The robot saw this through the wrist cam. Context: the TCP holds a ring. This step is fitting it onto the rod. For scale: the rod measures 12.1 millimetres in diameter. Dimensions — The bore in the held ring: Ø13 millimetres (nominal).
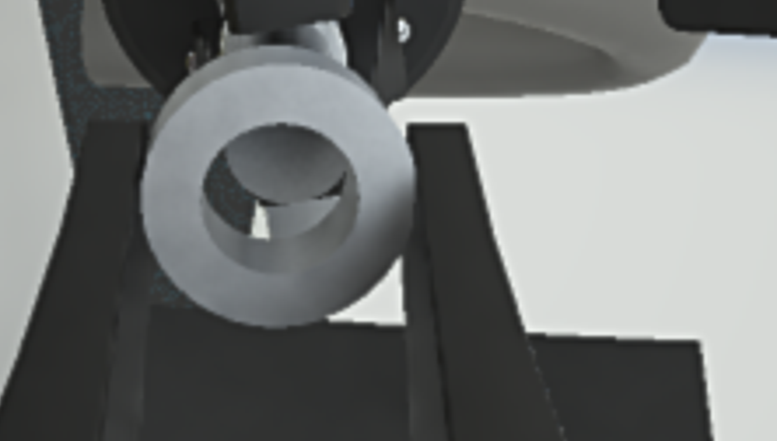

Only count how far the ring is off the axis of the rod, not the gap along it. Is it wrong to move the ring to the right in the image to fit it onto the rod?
No
